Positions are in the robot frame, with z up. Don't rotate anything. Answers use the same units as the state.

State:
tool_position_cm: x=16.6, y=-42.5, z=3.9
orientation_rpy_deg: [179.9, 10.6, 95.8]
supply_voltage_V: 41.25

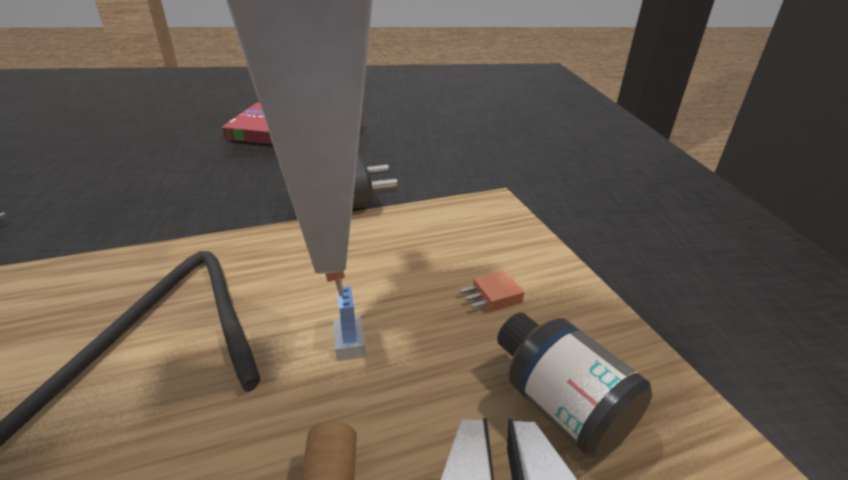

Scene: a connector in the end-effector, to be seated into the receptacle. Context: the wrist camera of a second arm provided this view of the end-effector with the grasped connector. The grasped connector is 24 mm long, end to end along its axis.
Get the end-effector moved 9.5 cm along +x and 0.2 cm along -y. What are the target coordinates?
x=26.1, y=-42.7, z=3.9
